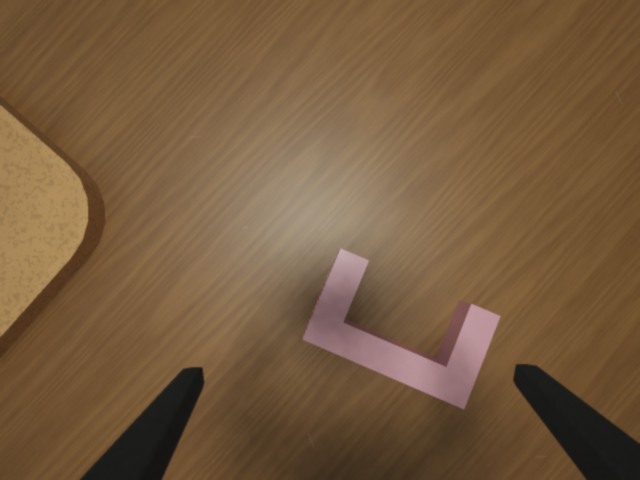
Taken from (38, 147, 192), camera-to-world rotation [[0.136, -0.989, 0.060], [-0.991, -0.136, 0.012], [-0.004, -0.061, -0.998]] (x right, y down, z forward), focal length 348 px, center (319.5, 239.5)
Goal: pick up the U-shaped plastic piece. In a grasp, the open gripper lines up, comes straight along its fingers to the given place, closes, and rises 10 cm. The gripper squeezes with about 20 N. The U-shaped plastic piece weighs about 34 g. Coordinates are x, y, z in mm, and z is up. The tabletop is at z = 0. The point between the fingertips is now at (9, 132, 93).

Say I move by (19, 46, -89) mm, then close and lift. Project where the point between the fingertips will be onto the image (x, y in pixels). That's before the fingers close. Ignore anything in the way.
(261, 272)

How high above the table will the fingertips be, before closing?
4 mm

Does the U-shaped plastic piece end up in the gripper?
No.

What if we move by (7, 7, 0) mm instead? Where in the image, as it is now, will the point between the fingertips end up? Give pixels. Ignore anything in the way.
(335, 345)

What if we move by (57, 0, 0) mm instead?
(384, 171)

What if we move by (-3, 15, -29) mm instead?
(308, 350)

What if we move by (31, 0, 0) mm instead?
(373, 261)
